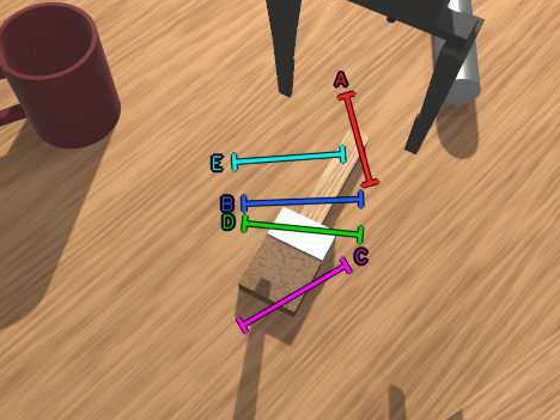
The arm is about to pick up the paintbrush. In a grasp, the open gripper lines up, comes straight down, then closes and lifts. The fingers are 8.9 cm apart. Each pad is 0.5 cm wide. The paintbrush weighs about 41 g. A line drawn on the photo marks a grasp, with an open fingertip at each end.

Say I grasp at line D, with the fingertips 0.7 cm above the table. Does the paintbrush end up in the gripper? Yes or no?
Yes
